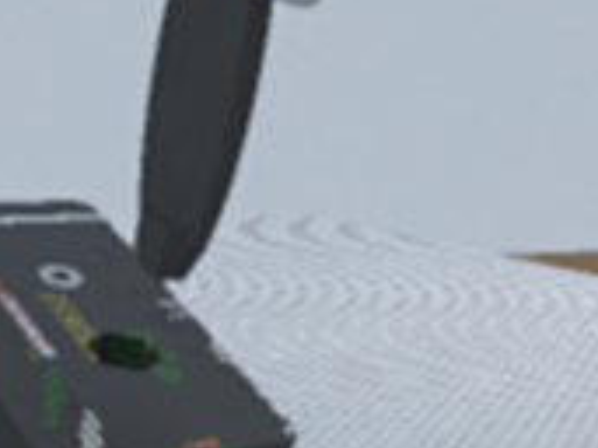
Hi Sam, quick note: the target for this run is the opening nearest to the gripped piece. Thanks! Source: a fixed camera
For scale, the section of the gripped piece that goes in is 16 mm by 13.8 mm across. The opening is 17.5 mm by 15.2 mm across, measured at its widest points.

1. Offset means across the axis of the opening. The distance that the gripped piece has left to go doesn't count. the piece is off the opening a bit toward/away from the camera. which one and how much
toward, 4.7 mm
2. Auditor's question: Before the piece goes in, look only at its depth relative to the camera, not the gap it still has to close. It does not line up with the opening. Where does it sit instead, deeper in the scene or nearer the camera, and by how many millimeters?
Nearer the camera, 4.7 mm
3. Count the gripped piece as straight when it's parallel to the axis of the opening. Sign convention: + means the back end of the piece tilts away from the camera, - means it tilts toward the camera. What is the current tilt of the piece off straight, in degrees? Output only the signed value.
+3
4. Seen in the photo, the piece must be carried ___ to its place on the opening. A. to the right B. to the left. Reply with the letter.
B
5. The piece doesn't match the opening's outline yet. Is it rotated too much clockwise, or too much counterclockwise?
It's rotated too much counterclockwise.
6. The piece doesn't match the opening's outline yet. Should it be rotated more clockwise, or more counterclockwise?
It should be rotated more clockwise.
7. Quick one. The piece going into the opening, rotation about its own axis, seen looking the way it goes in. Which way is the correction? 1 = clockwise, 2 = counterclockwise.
1
